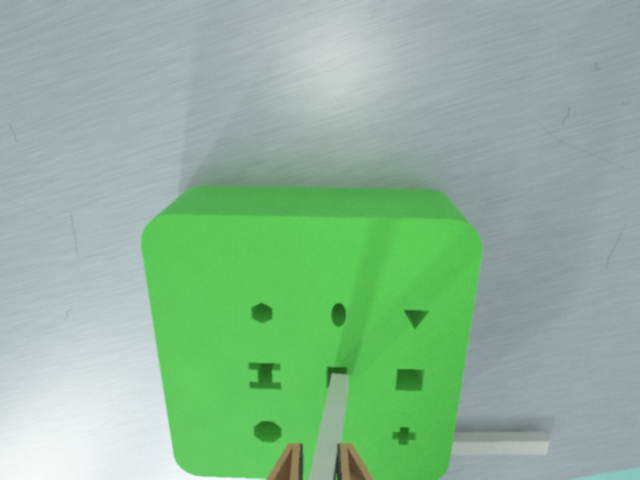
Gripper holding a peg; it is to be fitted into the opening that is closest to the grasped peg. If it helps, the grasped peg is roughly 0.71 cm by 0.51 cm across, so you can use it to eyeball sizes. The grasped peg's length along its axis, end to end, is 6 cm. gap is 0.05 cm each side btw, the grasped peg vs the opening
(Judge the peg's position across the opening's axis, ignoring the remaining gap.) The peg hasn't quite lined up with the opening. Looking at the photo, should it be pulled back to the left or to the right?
It should be pulled back to the left.
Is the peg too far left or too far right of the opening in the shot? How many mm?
Right, 0.9 mm
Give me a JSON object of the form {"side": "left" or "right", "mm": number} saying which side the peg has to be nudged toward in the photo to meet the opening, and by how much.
{"side": "left", "mm": 0.9}
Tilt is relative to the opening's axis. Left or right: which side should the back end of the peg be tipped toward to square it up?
Right
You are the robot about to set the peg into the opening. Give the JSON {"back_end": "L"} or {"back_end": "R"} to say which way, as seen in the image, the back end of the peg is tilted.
{"back_end": "L"}
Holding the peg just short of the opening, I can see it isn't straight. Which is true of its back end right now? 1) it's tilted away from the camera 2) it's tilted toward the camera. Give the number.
2
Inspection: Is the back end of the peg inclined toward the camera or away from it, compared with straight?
The back end is inclined 8° toward the camera.
